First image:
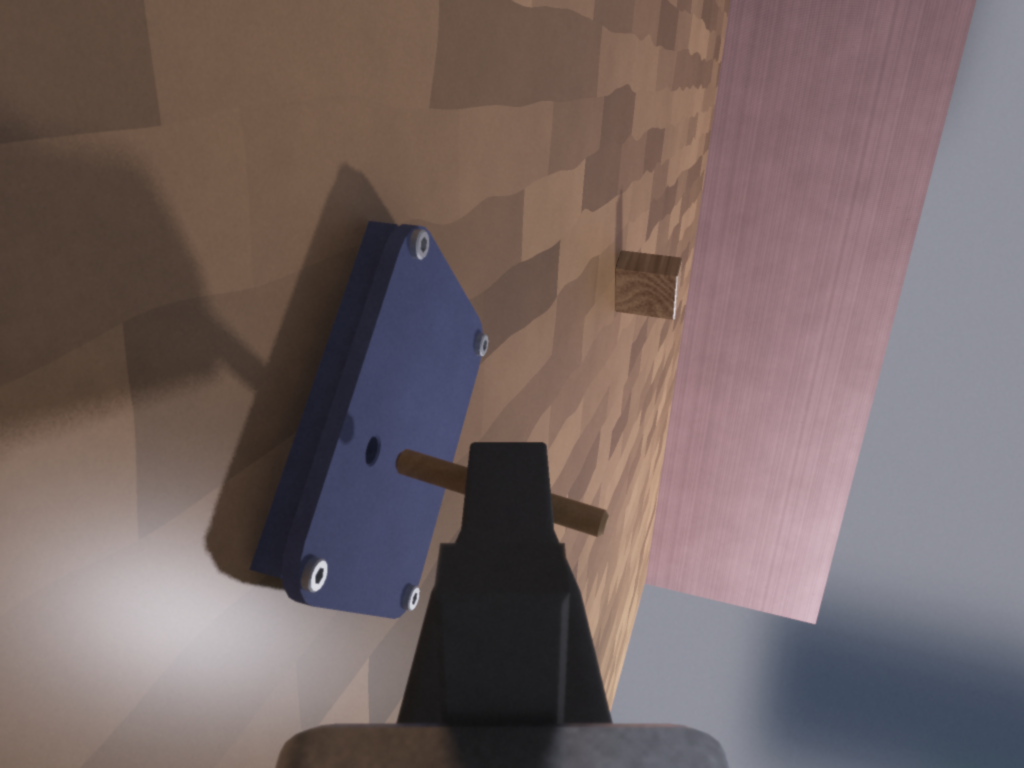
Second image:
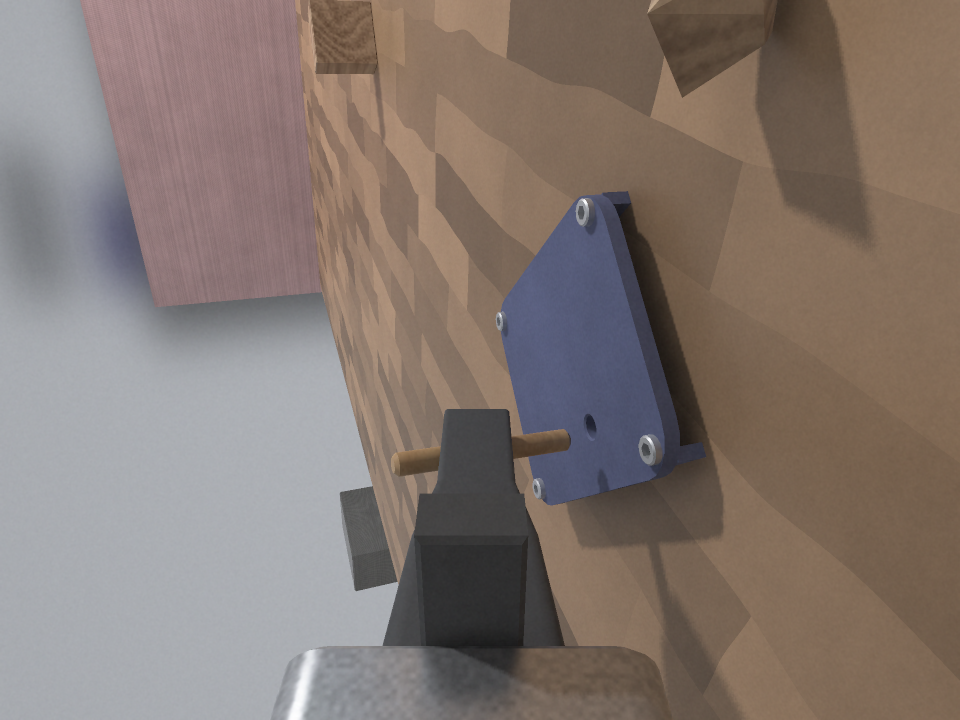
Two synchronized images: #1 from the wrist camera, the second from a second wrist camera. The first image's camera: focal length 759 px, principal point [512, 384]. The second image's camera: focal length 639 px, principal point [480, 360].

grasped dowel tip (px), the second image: [567, 439]
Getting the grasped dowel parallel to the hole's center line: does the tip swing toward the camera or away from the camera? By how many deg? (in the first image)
0°
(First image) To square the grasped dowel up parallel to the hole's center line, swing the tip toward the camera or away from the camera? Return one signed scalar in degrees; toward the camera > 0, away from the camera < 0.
0
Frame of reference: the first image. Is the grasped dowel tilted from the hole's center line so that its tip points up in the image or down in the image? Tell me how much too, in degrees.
up, 5°
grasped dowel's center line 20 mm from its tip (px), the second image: [488, 451]
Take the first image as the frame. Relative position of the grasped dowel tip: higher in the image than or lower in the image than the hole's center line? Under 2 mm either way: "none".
none
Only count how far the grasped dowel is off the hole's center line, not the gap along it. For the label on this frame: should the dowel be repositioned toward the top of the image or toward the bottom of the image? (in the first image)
Top
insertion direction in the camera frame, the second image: [0.95, -0.12, 0.29]
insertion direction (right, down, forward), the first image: [-0.95, -0.17, 0.27]
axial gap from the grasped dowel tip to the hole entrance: 6.8 mm
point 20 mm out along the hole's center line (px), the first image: [467, 470]
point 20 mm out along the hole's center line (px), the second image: [511, 440]
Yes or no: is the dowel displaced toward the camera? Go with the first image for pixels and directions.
Yes
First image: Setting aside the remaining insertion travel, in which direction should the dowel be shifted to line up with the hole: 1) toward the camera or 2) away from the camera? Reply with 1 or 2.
2
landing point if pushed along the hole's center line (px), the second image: [593, 434]
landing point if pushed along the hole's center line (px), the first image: [367, 453]
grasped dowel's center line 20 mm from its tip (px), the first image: [494, 489]
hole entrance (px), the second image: [589, 427]
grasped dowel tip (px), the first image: [399, 460]
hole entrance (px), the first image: [373, 450]
